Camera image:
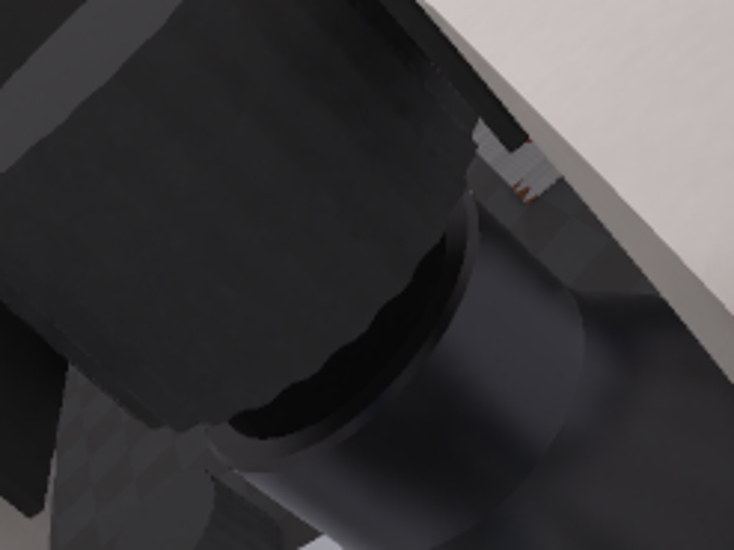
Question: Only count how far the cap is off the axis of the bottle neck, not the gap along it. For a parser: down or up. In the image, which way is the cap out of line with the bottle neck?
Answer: up
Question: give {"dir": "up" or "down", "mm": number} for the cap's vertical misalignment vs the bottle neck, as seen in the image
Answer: {"dir": "up", "mm": 2.5}
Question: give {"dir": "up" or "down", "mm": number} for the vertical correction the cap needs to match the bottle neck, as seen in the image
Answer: {"dir": "down", "mm": 2.5}
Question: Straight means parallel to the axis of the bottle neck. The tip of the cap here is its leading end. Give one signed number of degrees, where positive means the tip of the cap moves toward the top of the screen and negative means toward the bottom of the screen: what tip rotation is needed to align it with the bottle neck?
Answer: 3.8
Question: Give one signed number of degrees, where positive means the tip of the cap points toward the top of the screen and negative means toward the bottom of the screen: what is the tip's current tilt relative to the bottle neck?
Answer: -3.8
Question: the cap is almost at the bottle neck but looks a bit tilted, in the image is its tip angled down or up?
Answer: its tip is angled down.
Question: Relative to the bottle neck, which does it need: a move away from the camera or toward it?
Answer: away
